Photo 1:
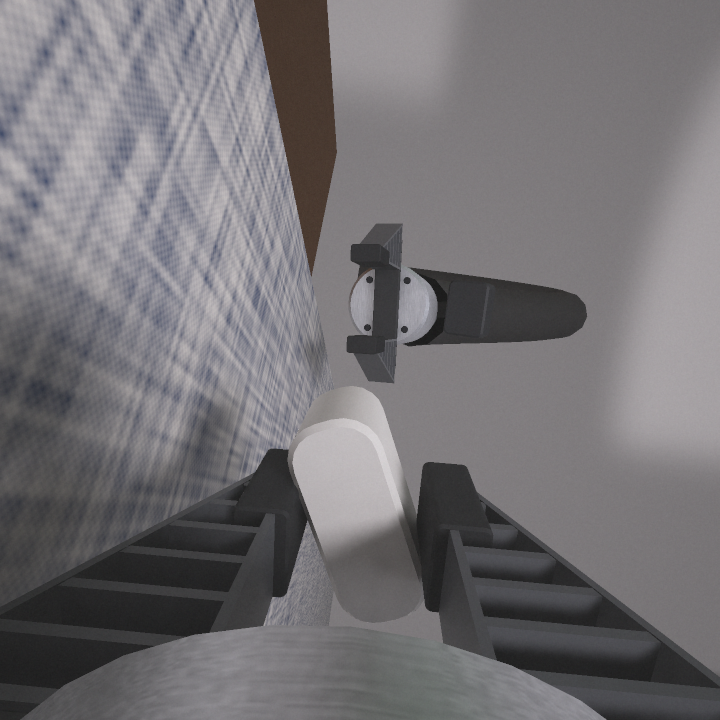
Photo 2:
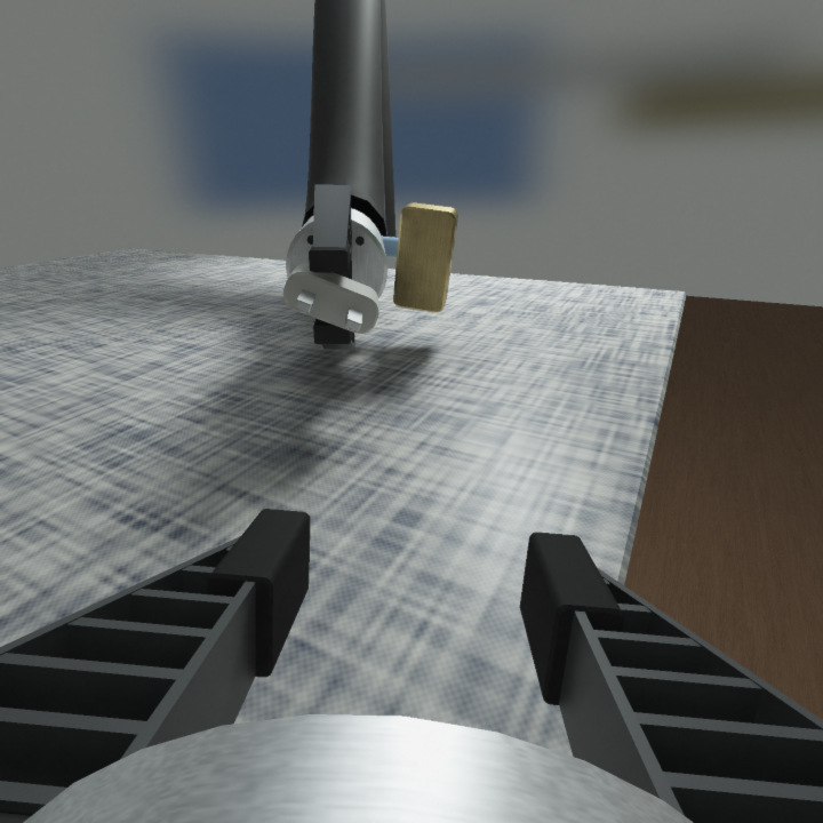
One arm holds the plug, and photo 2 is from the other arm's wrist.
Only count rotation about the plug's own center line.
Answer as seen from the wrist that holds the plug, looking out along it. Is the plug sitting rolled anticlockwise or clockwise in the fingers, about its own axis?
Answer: anticlockwise

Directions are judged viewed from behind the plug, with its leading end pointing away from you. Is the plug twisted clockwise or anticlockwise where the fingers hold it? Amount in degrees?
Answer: anticlockwise, 21.5°

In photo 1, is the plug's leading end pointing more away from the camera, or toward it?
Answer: away

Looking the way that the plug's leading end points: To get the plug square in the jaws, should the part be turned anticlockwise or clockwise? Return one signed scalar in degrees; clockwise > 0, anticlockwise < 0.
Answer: 21.5

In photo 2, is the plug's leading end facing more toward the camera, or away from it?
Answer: toward
